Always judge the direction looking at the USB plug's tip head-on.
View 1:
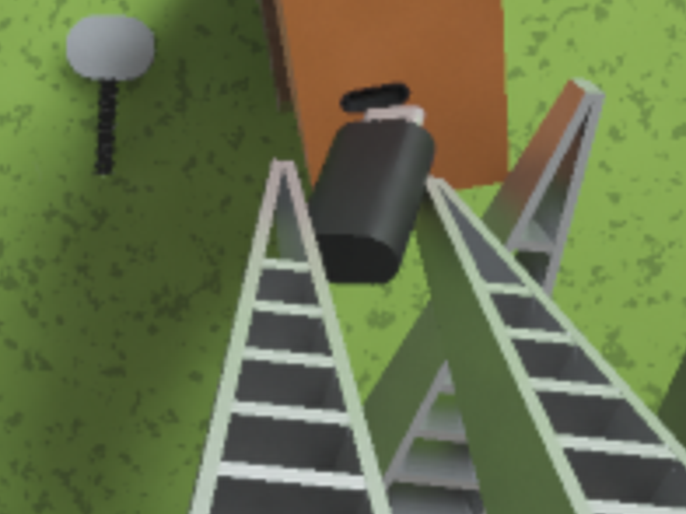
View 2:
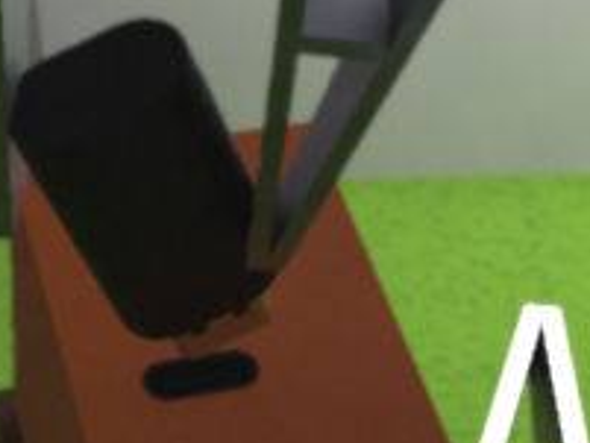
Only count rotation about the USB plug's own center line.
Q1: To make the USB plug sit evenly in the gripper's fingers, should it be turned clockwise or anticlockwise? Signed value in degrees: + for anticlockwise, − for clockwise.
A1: +26
